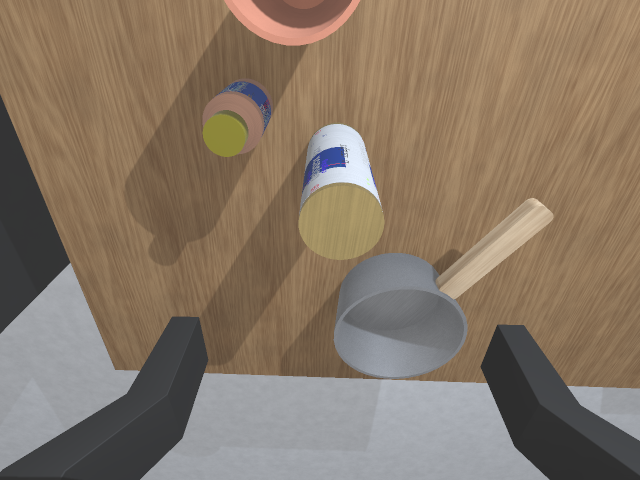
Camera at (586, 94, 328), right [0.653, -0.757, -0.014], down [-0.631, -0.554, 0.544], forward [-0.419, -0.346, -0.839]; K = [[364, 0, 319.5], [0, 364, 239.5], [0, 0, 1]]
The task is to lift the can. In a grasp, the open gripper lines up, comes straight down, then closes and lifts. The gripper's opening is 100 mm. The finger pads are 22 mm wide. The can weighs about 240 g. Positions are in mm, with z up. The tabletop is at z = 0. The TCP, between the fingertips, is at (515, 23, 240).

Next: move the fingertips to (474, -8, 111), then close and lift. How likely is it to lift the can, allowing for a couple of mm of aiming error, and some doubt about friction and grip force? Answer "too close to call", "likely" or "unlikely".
unlikely

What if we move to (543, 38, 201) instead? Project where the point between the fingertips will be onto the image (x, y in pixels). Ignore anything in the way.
(361, 212)

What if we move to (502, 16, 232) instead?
(335, 352)
